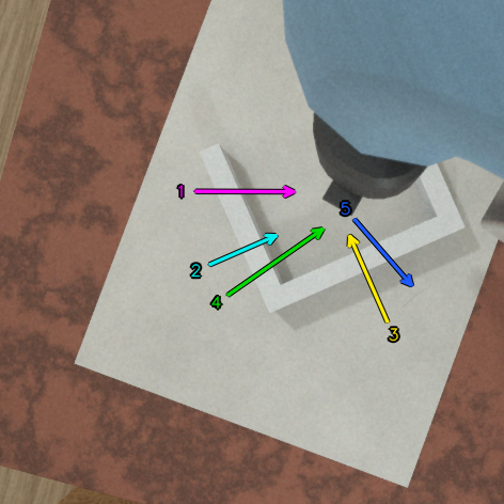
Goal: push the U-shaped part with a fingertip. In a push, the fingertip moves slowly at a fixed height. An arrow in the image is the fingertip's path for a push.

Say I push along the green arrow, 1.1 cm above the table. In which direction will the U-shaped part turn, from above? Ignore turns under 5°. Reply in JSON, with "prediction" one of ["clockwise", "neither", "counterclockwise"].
{"prediction": "neither"}
